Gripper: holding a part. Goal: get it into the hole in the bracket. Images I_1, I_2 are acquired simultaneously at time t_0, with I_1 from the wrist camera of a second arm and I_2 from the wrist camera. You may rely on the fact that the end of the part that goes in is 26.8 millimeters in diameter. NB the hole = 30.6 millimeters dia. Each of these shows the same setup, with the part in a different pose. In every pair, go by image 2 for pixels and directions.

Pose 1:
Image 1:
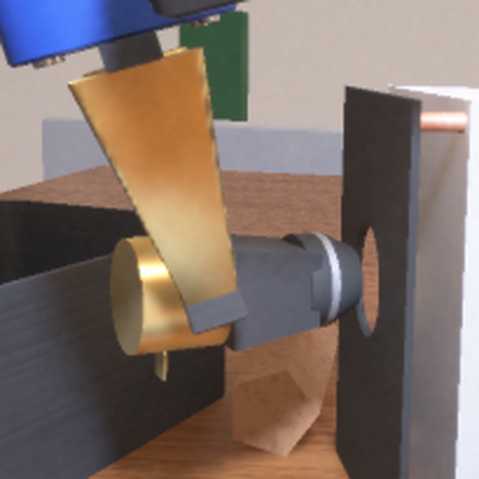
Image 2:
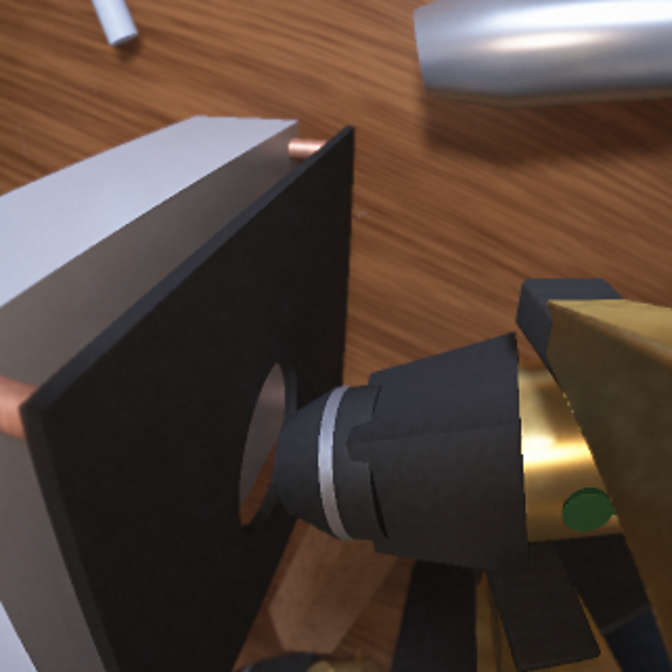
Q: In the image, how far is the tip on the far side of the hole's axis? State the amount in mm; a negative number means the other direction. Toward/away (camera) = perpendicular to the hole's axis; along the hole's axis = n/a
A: +1.9
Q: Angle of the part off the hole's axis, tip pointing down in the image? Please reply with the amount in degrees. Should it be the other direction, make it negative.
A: +12

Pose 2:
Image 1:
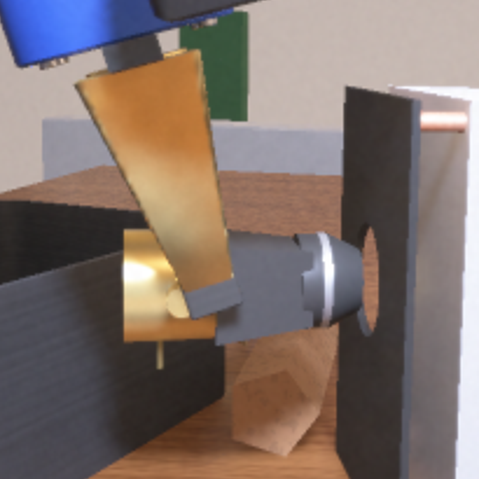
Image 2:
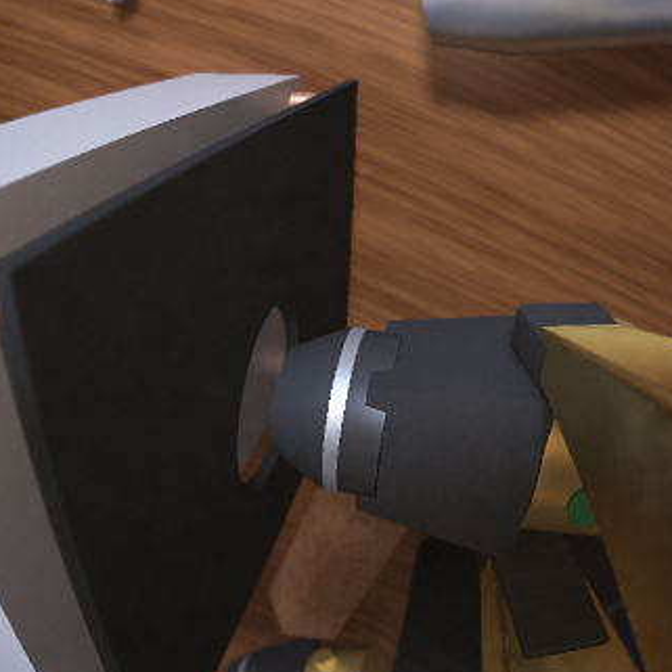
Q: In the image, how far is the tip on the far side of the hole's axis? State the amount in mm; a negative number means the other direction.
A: 0.0
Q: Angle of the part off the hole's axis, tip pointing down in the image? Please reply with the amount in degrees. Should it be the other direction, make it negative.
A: 0
